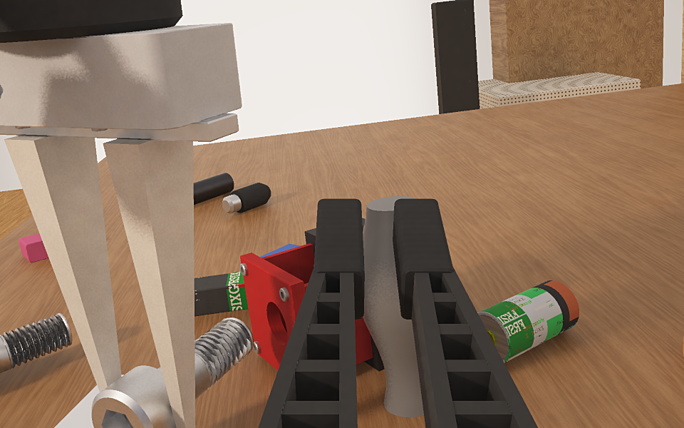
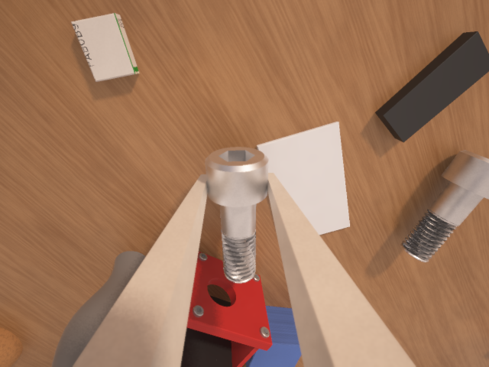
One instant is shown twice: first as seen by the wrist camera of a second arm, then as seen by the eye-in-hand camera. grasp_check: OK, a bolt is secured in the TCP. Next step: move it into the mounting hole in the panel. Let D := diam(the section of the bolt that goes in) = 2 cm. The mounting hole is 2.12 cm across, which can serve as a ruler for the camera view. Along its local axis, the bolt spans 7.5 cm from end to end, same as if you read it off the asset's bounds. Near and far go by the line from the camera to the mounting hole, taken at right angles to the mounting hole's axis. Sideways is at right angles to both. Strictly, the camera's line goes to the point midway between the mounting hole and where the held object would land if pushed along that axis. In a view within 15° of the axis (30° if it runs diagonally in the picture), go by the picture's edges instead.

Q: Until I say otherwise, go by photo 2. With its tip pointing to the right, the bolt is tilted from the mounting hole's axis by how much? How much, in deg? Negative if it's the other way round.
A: 28

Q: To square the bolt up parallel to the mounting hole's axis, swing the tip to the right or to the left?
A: Left

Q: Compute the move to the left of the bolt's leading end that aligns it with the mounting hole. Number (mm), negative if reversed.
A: 1.2

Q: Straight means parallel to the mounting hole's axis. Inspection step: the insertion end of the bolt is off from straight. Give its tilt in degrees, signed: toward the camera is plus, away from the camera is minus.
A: -17°

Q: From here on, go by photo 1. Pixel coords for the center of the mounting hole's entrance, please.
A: (276, 323)

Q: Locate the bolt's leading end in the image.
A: (236, 336)

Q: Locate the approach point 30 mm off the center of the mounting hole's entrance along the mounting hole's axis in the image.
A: (217, 344)

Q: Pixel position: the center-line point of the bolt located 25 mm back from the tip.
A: (203, 362)

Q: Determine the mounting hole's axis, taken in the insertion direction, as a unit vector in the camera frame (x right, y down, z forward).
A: [0.85, -0.24, 0.48]

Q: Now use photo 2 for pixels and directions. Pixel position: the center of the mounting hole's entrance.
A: (221, 291)

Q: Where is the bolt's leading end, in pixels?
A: (239, 271)

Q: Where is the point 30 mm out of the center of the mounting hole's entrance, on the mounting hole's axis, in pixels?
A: (246, 259)

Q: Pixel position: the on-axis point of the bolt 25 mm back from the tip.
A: (238, 238)

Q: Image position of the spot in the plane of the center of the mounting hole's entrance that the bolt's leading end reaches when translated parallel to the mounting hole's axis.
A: (223, 292)

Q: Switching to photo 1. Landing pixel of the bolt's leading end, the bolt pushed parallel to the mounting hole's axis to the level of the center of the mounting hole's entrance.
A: (275, 322)

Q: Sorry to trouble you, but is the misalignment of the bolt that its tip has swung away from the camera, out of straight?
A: Yes

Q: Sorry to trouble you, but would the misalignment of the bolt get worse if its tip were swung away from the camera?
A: Yes
